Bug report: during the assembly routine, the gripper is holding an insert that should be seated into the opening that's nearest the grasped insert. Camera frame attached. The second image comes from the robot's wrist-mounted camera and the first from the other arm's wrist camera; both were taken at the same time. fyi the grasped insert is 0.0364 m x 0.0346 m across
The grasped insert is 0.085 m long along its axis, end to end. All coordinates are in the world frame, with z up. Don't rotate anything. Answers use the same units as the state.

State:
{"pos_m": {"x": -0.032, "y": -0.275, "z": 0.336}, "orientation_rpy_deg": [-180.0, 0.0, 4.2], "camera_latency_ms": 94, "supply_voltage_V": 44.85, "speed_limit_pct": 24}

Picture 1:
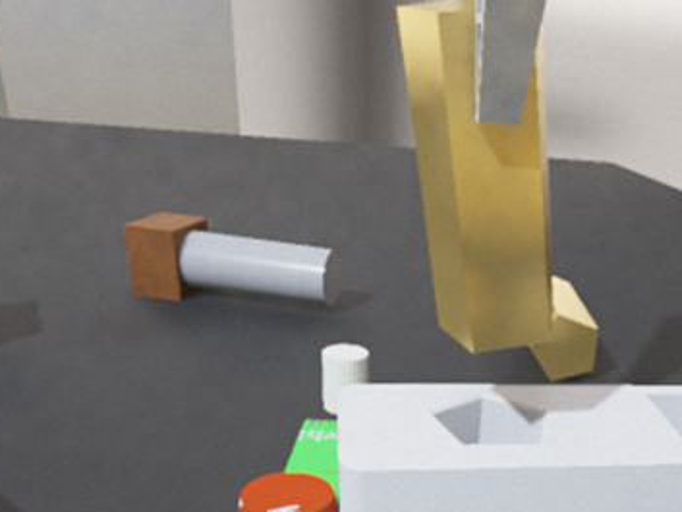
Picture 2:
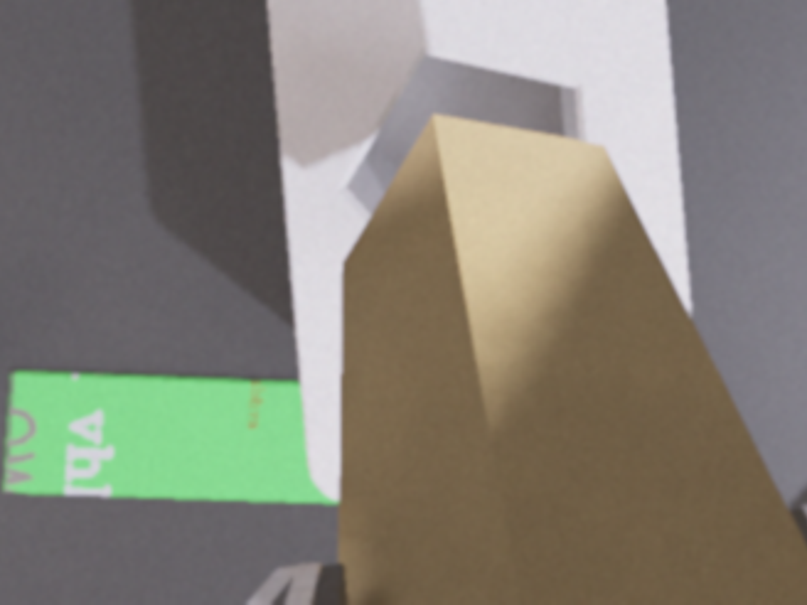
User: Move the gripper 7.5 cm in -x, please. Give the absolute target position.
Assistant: {"x": -0.107, "y": -0.275, "z": 0.336}
